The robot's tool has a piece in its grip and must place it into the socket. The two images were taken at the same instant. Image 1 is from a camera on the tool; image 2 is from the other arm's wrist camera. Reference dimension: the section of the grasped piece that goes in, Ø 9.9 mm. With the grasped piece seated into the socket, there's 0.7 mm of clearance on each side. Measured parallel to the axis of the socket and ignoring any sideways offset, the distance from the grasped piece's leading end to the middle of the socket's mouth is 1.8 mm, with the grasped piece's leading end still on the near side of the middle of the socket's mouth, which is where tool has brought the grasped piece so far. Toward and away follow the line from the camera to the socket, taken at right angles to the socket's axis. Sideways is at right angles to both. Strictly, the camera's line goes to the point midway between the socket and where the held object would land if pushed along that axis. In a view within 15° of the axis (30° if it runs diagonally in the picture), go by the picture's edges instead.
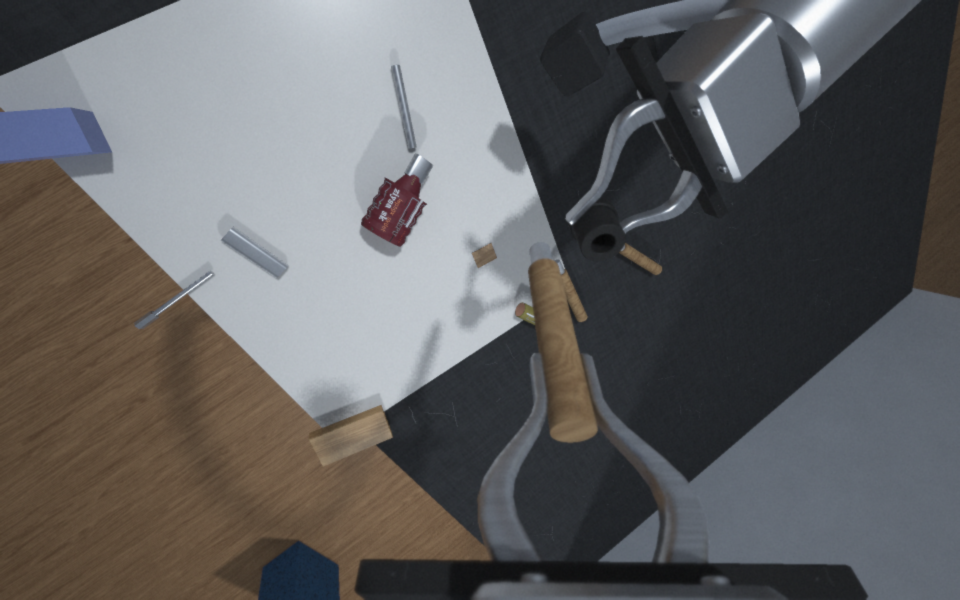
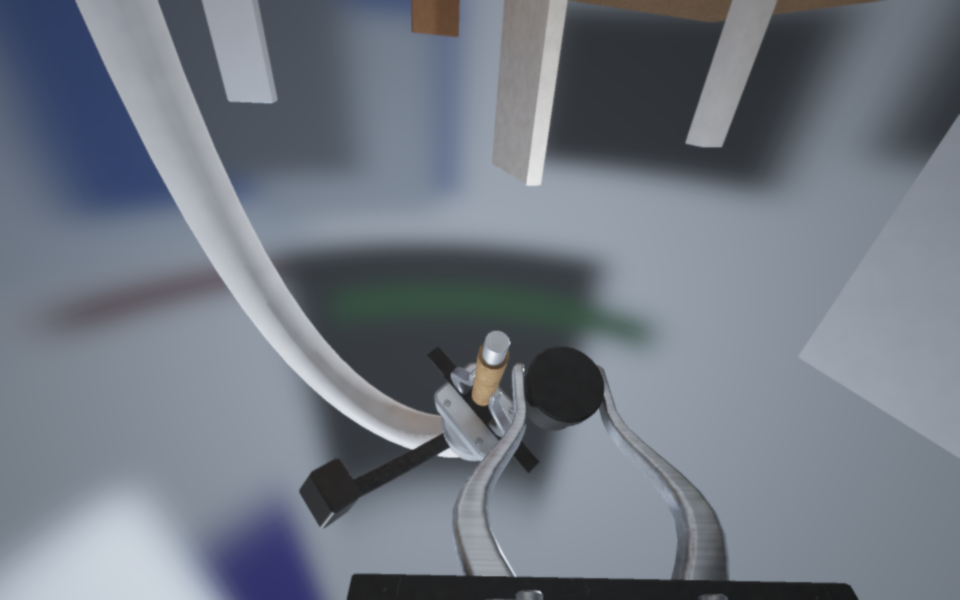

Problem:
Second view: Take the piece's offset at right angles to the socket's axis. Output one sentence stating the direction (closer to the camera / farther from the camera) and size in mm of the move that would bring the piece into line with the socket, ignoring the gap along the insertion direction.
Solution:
Move it 13.8 mm closer to the camera.
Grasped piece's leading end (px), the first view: (539, 250)
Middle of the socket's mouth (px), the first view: (603, 244)
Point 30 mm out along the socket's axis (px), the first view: (622, 286)
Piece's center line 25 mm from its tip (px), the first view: (546, 285)
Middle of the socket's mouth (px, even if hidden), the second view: (550, 400)
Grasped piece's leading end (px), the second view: (497, 341)
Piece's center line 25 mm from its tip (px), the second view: (491, 361)
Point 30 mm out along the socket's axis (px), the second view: (537, 417)
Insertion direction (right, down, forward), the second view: [0.03, -0.48, -0.87]
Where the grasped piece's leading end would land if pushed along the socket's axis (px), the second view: (497, 340)
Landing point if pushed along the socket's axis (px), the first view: (539, 247)
